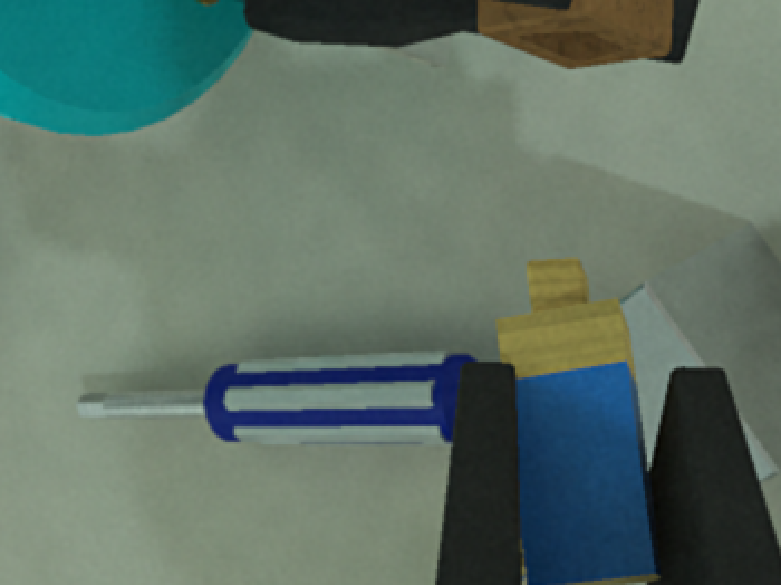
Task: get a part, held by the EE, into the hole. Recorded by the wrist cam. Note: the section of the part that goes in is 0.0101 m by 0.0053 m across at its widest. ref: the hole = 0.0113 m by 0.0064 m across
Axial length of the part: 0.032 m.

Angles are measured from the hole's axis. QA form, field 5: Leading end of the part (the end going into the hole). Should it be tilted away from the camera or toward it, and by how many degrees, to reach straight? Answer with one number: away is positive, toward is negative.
-15°

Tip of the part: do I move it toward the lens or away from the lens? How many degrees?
Toward the lens, 15°

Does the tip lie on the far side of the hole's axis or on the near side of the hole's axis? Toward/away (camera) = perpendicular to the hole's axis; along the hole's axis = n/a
far side

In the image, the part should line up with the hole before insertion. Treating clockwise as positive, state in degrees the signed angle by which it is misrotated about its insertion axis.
+23°

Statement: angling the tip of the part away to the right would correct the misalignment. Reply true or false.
true

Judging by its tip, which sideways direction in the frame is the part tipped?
Left

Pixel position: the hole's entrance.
x=576, y=45

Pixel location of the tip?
x=558, y=271

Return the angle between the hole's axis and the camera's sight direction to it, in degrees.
76

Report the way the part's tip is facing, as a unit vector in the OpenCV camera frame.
[-0.10, -0.98, 0.16]

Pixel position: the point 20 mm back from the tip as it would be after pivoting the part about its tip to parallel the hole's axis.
x=551, y=465

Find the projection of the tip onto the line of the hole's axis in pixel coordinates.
x=568, y=266

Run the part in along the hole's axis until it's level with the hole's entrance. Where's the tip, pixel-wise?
x=565, y=67
